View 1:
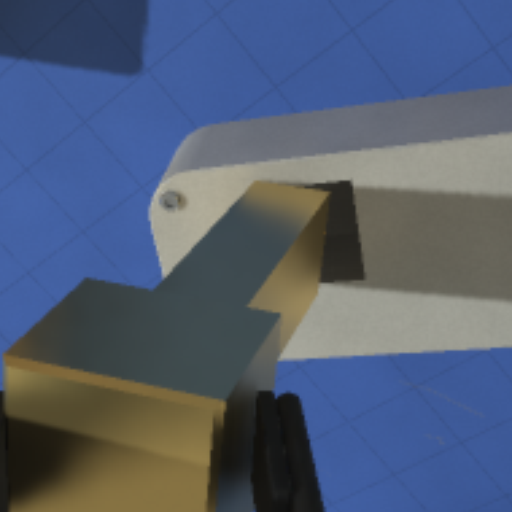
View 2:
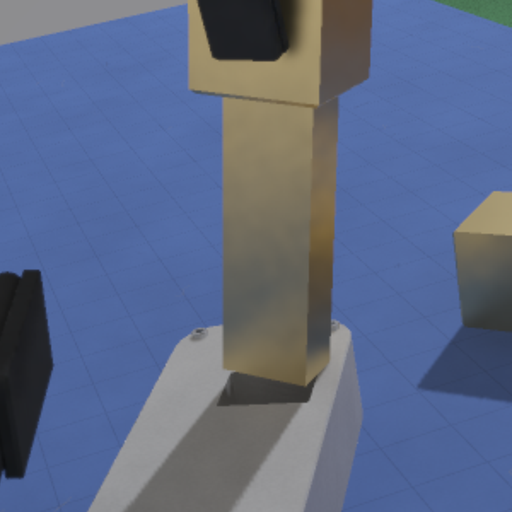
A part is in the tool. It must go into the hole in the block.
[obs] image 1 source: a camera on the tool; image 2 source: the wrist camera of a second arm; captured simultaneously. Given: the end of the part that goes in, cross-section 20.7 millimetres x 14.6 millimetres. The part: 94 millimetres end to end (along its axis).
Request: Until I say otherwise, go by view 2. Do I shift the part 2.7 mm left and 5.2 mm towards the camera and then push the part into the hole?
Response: No. Tilt the part's tail end 10 degrees left, pivoting on its tip. Roll it 13 degrees counterclockwise, as seen from its tail end. Then make that move, and slide it straight in.
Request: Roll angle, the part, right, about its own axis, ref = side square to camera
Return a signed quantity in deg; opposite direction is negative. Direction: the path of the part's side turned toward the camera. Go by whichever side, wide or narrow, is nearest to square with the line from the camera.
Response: -24
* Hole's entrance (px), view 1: (319, 234)
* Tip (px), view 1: (287, 237)
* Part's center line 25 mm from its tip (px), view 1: (252, 284)
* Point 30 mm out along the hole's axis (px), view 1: (297, 315)
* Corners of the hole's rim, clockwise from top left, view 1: (271, 188), (351, 179), (365, 279), (288, 285)
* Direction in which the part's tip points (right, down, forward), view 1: [0.36, -0.45, 0.82]
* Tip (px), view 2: (276, 365)
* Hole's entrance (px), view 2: (268, 386)
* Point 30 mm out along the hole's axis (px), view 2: (246, 268)
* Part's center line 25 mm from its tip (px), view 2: (278, 264)
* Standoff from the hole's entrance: 2.4 mm
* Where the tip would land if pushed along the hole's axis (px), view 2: (278, 374)
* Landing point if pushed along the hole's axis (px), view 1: (288, 232)
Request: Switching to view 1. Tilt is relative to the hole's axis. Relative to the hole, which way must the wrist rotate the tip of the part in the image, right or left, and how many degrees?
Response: Left, 8 degrees
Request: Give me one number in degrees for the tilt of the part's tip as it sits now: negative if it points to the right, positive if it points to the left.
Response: -8°
